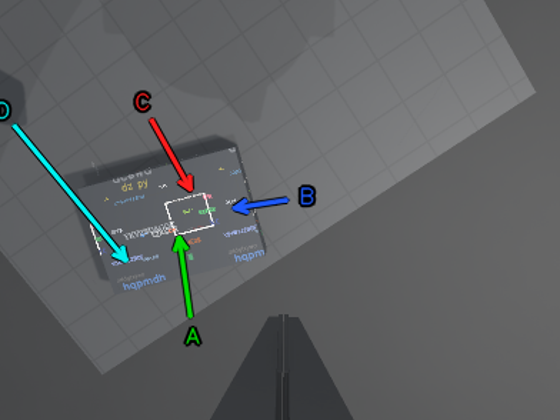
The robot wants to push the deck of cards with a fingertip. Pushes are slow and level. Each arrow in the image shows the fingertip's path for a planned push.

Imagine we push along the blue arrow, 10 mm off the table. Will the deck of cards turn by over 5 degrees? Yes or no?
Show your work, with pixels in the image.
The push goes from (286, 200) to (234, 208).
In the image, it goes mostly left.
The center of mass is at (175, 219).
The push's line passes through the center of mass.
Pushing left, through the center of mass, slides it with almost no turn.
Answer: No
